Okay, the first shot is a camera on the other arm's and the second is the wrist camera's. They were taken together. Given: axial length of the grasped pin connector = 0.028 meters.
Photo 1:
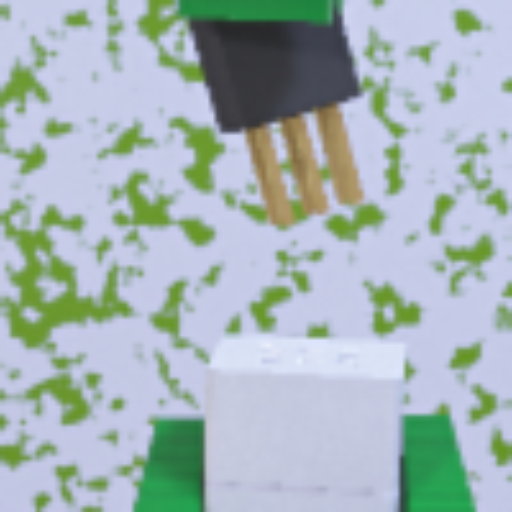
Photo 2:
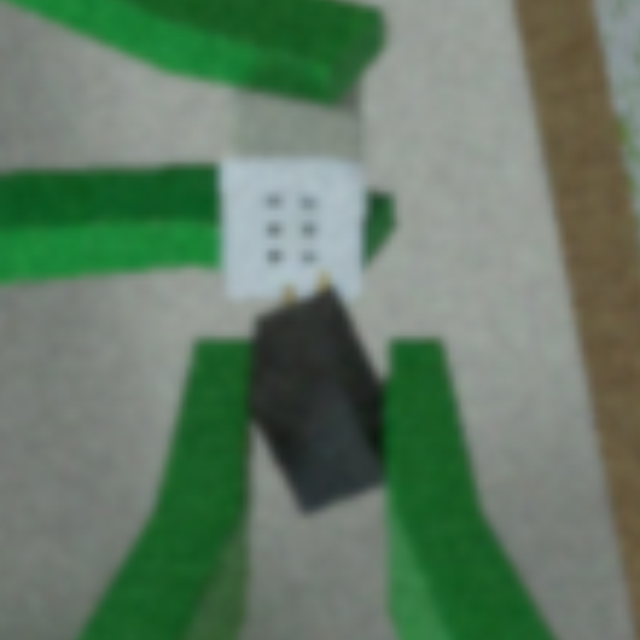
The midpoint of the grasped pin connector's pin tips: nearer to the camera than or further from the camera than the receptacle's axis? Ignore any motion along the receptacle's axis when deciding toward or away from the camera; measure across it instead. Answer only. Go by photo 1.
Further
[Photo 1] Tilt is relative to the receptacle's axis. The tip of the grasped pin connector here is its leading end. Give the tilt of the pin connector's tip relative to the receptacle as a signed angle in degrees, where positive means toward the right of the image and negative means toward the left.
+17°
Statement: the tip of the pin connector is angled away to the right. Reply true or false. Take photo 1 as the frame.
true
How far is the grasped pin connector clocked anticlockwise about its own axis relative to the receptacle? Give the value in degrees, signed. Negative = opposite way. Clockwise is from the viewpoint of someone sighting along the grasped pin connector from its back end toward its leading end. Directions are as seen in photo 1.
25
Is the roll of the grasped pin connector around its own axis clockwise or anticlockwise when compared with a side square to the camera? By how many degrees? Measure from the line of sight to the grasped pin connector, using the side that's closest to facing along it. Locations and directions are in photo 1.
Can't tell exactly from this view: somewhere between 2 deg clockwise and 26 deg anticlockwise. A closer look or another angle would help.
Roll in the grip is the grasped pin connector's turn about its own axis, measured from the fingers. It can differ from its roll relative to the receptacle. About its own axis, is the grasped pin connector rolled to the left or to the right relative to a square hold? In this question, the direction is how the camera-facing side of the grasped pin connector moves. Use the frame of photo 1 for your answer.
Right
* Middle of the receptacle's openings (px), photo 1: (309, 355)
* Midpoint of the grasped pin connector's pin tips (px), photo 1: (317, 213)
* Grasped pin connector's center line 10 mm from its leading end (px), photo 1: (288, 107)
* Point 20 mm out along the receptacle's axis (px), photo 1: (316, 136)
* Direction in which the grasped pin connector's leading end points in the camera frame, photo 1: [0.27, 0.95, 0.16]
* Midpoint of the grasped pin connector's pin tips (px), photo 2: (321, 313)
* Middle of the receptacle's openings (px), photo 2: (292, 231)
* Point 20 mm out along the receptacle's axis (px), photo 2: (283, 363)
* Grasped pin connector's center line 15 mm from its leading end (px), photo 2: (319, 379)
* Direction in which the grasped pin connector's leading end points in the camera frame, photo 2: [0.01, -0.38, 0.93]
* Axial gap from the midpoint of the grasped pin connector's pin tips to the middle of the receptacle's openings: 12.6 mm
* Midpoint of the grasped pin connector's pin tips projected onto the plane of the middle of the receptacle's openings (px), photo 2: (325, 232)
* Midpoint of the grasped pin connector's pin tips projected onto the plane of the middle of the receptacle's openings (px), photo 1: (312, 347)
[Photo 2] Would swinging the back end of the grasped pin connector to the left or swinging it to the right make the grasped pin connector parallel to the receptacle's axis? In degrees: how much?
0 deg
